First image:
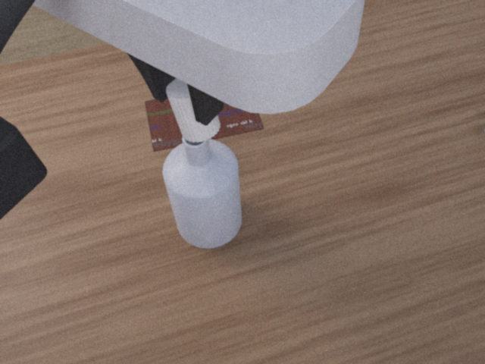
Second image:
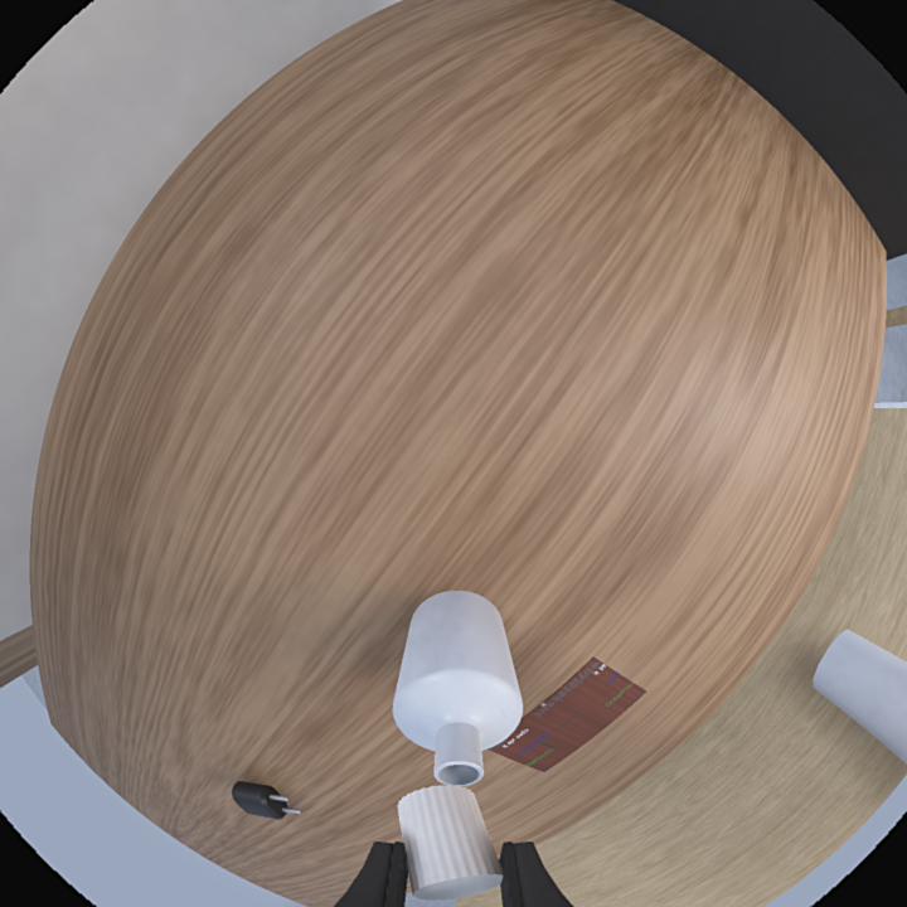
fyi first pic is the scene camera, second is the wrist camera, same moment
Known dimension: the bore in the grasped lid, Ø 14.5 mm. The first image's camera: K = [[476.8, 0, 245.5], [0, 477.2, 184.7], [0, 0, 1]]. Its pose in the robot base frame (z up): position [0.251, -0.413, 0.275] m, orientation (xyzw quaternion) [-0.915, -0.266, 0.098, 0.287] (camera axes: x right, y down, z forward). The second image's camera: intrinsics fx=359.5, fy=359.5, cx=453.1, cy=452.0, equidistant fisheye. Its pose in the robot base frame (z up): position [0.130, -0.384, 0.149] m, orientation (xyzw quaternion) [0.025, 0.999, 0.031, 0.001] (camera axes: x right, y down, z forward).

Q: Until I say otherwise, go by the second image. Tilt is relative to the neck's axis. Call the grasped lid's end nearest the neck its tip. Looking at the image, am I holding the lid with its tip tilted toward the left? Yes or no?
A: Yes
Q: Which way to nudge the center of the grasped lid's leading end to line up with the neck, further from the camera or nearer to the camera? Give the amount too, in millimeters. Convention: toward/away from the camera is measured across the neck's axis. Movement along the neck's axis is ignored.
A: 0 mm
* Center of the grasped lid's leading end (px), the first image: x=201, y=128
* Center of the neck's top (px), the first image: x=195, y=137
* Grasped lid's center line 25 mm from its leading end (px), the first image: x=187, y=88
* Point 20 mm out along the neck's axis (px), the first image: x=190, y=110
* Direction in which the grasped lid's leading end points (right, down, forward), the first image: [0.19, 0.67, 0.72]
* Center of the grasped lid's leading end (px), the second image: x=436, y=803
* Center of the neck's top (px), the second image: x=458, y=775
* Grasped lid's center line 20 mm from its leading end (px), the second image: x=453, y=865
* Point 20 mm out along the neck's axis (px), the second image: x=459, y=832
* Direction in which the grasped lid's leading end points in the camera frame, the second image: [-0.21, -0.07, 0.97]
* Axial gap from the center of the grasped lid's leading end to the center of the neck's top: 11 mm
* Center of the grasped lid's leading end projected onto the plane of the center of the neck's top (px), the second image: x=438, y=774
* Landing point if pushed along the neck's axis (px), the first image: x=203, y=142
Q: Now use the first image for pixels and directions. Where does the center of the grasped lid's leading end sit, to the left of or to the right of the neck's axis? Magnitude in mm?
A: Right, 4 mm
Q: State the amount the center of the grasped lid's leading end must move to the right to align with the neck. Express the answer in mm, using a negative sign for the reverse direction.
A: -4
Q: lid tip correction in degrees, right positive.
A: -8
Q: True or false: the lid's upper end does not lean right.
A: true
